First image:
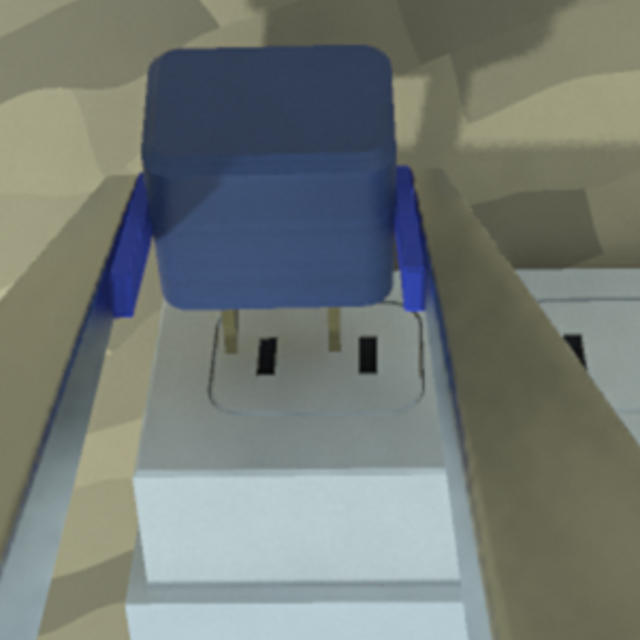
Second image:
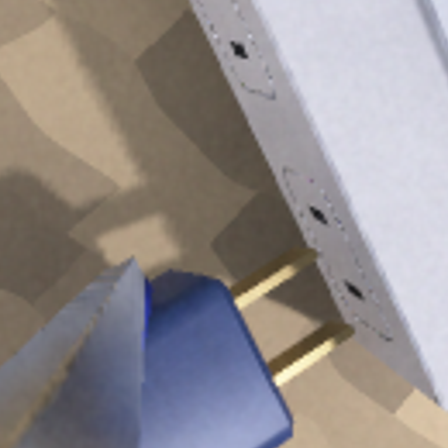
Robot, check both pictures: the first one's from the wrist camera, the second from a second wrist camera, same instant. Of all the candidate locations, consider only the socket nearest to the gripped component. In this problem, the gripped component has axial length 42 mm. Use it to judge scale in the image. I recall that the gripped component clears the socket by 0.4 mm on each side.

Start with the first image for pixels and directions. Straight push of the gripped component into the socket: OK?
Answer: Not yet. Swing the gripped component's rear end 13.5° to the far side, pivoting on its leading end. Shift the gripped component 4 mm right. Then slide it straight in.
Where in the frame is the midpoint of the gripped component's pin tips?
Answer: [283, 334]
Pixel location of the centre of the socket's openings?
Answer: [317, 355]
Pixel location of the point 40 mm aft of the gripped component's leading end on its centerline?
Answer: [269, 112]
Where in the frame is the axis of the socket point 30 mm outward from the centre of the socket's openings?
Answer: [307, 159]
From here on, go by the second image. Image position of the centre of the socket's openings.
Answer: [336, 253]
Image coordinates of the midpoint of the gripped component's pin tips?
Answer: [326, 288]
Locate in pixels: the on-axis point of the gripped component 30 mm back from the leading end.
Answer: [158, 399]
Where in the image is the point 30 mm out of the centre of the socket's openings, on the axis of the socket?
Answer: [154, 355]
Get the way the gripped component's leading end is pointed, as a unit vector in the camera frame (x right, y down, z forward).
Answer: [0.79, -0.52, 0.32]
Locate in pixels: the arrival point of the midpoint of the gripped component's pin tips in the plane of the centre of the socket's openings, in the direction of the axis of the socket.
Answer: [347, 277]
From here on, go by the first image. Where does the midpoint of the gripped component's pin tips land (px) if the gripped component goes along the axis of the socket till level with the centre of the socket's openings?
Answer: [284, 355]
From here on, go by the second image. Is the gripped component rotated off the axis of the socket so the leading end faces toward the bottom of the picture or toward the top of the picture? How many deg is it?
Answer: up, 3.3°
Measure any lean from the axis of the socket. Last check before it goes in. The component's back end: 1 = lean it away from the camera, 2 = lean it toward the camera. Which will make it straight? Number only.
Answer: 1
